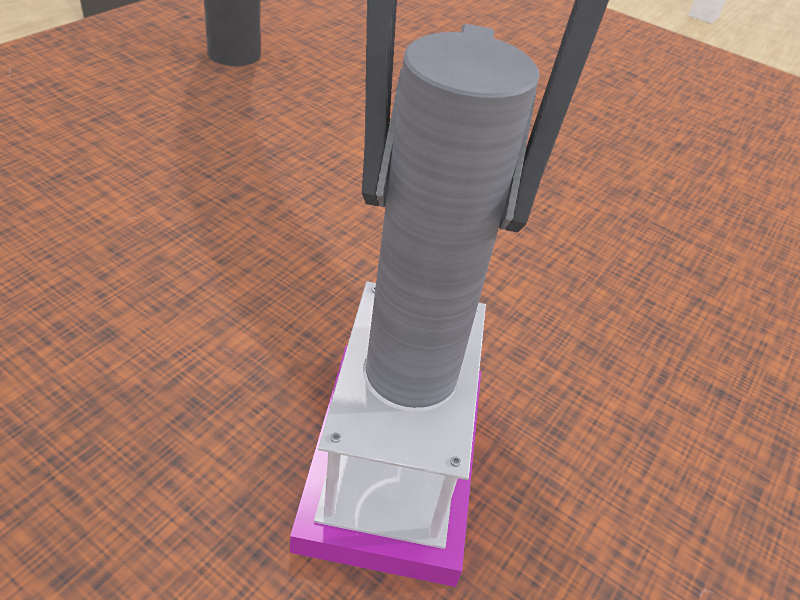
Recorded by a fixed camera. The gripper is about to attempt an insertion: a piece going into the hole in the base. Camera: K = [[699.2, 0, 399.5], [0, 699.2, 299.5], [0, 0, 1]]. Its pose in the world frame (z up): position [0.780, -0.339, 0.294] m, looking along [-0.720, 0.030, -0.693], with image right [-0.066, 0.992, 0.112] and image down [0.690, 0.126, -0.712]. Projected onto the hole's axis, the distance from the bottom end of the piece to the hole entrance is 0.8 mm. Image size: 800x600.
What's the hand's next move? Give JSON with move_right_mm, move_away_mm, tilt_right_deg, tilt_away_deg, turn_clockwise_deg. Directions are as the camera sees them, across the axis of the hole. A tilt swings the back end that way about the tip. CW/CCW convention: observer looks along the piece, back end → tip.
{"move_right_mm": -0.3, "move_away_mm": 0.0, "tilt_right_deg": 0, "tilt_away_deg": 0, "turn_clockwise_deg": 0}
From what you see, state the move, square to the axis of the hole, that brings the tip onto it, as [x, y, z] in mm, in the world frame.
[-0.1, -0.3, 0.0]
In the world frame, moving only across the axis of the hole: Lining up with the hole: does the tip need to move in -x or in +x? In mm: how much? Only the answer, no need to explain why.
0.1 mm -x
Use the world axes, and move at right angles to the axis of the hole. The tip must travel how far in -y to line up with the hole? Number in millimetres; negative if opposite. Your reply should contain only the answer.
+0.3
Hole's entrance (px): (411, 372)
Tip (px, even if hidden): (411, 371)
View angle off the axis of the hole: 40°
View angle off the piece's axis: 41°
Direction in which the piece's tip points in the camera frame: [-0.11, 0.71, 0.69]
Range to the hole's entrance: 29.2 cm
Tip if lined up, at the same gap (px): (411, 371)
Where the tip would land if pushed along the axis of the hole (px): (411, 372)
